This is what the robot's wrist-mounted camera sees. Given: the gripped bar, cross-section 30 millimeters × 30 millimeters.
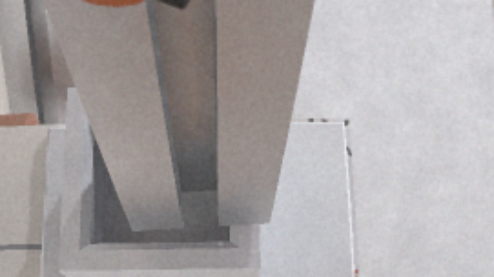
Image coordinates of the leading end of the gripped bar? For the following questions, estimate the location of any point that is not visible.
(197, 163)
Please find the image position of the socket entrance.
(159, 172)
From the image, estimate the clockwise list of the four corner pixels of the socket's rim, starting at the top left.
(93, 111), (227, 107), (230, 239), (88, 241)
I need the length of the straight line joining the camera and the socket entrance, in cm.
16.1 cm
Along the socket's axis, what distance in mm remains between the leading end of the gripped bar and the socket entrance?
1.0 mm
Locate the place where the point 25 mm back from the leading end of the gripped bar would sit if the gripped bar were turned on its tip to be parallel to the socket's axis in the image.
(193, 119)
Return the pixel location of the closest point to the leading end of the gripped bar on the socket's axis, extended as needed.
(158, 171)
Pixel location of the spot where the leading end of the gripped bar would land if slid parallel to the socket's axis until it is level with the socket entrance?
(197, 165)
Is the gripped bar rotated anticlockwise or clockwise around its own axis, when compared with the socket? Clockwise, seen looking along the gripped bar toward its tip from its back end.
Anticlockwise
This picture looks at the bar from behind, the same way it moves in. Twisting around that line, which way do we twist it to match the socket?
Clockwise.
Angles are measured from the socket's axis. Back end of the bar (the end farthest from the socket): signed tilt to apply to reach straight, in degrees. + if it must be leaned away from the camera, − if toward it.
-3°
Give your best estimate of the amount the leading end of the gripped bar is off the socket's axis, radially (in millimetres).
8.8
